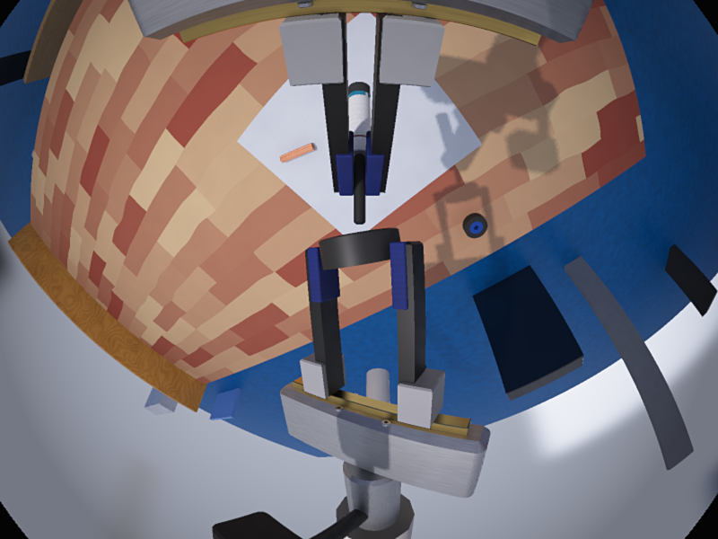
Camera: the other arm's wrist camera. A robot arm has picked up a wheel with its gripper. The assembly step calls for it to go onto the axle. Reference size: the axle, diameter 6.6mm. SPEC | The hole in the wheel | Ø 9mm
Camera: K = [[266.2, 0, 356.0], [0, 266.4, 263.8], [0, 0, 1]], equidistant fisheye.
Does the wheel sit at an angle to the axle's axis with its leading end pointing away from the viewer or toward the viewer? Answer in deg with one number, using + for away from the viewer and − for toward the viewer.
-4
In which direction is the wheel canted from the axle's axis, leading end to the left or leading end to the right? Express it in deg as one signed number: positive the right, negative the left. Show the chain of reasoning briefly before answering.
Leading end at (358, 234)
10 mm back along its center line: (361, 252)
If it were straight, that would be at (358, 252)
The difference has a component of 3.0 px to the right
At about 1.82 px/mm, that's 3.0 / 1.82 = 1.6 mm
Its tail end leans asin(1.6 / 10) = 9° that way, so its leading end points to the left
Answer: -9
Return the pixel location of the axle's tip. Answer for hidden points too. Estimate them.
(359, 223)
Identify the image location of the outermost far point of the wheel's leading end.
(358, 236)
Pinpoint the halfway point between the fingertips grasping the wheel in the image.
(359, 244)
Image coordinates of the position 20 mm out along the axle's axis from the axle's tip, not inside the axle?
(359, 260)
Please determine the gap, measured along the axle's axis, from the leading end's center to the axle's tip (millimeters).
5.9
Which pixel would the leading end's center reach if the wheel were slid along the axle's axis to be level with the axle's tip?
(358, 224)
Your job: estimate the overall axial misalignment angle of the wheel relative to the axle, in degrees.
10
